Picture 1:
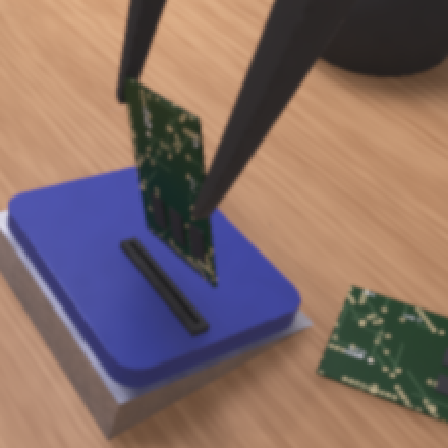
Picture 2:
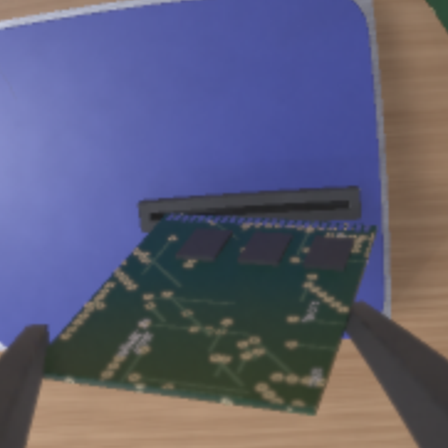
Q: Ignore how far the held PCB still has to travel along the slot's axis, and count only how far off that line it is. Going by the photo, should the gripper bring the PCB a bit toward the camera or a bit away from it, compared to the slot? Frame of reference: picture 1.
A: A bit away from the camera, 3.7 mm.
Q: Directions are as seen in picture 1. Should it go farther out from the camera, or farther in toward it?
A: Farther out from the camera, 3.7 mm.
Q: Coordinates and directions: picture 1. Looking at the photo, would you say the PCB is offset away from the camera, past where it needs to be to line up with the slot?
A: No
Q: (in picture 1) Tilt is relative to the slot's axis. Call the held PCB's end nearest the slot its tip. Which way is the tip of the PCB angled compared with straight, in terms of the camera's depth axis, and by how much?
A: Toward the camera, 3°
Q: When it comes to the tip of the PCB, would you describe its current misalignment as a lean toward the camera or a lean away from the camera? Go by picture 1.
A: Toward
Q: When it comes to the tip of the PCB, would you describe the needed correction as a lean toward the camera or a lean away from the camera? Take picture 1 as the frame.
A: Away
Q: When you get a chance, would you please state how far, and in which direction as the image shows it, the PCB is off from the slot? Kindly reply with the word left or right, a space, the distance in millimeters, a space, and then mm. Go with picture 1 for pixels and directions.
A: right 4.4 mm
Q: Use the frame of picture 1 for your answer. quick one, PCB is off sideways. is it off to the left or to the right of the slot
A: to the right
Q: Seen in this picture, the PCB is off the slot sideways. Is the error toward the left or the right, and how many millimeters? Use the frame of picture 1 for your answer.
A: Toward the right, 4.4 mm
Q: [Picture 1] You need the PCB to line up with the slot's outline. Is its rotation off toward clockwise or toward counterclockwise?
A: It's off toward clockwise.
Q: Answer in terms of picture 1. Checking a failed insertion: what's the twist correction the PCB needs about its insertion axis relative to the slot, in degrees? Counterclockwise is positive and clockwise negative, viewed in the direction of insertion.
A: 2°
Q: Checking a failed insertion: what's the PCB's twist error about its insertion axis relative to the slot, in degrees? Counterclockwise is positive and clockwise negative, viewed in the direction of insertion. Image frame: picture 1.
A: -2°
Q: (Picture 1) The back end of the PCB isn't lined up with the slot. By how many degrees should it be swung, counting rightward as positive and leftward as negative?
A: +17°
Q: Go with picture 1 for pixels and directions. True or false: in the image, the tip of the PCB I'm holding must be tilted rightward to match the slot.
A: False
